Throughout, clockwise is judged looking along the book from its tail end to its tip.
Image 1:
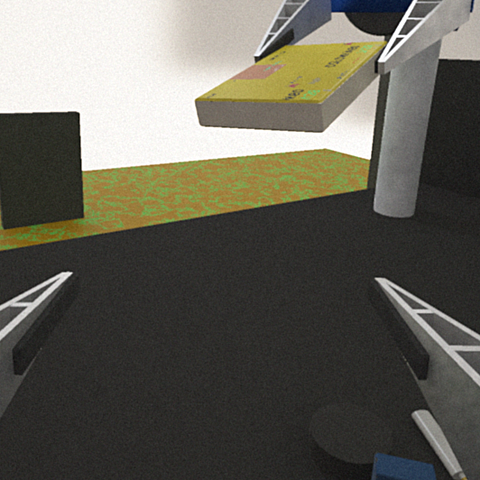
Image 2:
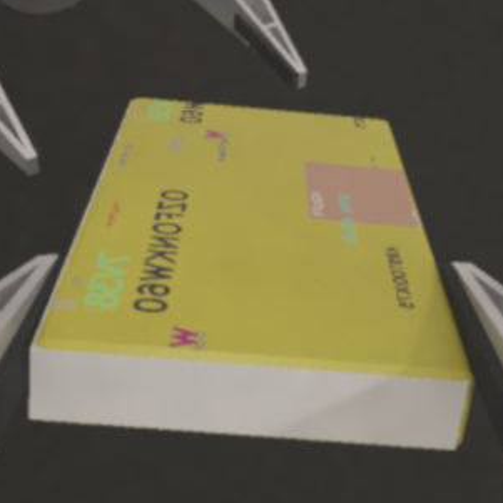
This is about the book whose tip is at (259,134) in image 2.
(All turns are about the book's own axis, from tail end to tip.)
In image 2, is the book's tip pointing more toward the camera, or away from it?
Away

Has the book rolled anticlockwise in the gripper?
No

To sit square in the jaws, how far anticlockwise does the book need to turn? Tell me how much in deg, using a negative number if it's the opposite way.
4
